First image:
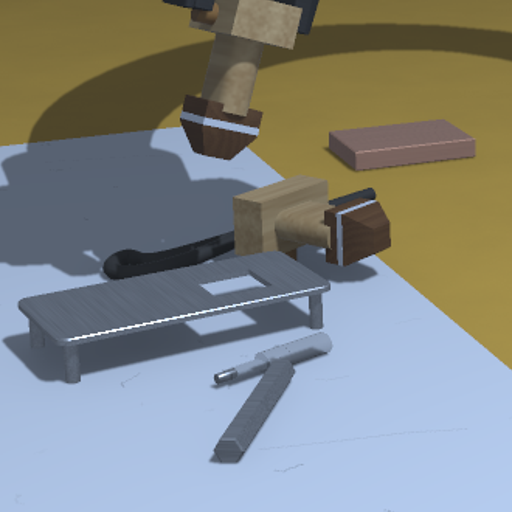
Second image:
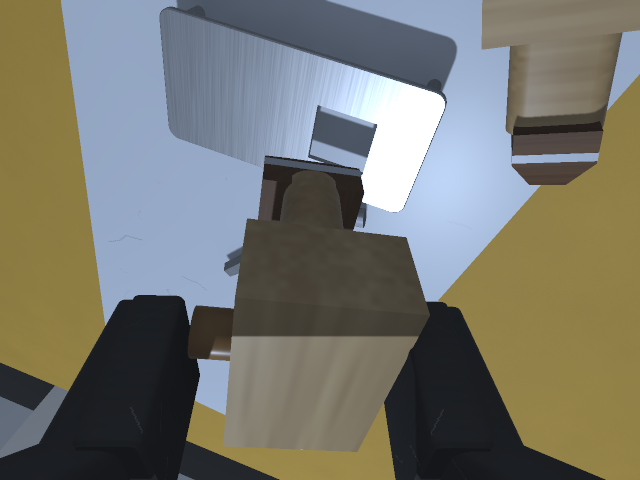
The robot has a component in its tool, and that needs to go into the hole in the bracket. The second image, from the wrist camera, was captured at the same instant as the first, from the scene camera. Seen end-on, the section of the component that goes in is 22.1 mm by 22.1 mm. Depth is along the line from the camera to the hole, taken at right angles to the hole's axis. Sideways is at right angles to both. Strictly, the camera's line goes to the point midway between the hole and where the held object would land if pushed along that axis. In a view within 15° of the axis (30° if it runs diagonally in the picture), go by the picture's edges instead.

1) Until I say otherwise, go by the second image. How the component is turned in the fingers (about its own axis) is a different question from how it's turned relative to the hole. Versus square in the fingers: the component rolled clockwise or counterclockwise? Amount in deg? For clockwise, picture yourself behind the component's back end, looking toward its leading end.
7° clockwise
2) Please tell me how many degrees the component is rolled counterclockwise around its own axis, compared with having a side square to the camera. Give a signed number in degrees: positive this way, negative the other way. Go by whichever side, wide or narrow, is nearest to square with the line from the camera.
-10
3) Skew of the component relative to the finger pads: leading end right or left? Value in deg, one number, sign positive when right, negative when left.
-1
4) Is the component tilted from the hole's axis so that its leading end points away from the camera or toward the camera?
Away
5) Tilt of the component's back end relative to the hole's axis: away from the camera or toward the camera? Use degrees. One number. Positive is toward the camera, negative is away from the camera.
11
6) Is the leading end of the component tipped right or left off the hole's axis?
Left
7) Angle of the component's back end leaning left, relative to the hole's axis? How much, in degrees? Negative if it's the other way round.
-17
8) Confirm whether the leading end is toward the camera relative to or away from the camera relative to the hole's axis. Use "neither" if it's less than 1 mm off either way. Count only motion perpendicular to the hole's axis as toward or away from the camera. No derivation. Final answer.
Toward
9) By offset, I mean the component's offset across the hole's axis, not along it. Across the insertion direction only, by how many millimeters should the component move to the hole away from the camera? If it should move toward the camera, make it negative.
+14 mm
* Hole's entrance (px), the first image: (232,282)
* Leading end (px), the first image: (211,156)
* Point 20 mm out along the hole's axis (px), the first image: (230,232)
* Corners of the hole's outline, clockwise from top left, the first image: (193,280), (249,269), (272,285), (215,296)
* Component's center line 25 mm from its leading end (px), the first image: (227,92)
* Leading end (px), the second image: (305,177)
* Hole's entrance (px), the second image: (340,141)
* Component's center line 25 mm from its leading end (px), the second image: (306,238)
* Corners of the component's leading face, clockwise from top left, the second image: (288,157), (327,163), (320,196), (283,191)
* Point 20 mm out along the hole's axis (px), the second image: (324,170)
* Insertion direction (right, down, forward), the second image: [0.31, -0.64, 0.71]
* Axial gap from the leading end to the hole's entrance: 46 mm
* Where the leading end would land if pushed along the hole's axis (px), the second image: (349,105)
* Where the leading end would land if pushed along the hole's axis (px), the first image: (217,272)
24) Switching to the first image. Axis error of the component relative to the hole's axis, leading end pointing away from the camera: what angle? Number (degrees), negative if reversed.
-12
